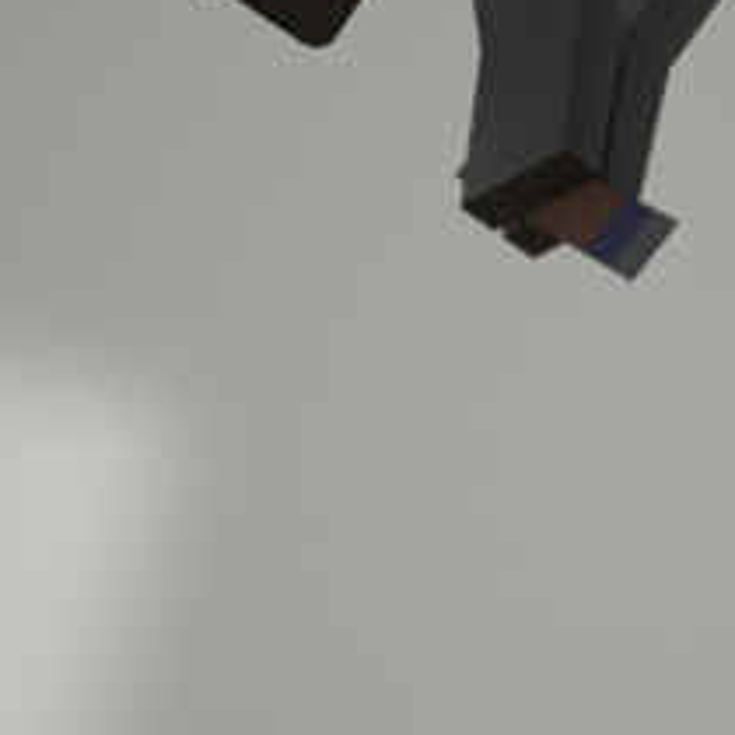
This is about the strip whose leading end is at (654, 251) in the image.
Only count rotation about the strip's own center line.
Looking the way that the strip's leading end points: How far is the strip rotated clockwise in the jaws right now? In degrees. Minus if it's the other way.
-5
